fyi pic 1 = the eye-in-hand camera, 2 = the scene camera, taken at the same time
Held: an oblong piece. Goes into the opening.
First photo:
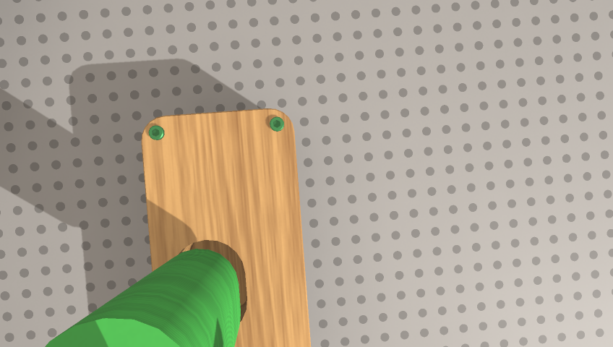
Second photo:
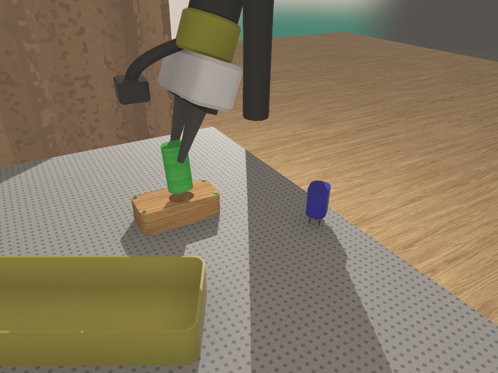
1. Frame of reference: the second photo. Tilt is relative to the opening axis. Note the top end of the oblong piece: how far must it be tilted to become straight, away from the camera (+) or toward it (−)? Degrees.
-2°
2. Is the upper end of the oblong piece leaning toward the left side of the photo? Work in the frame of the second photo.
Yes
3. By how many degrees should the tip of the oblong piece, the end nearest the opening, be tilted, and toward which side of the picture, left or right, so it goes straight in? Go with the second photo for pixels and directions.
4° to the left
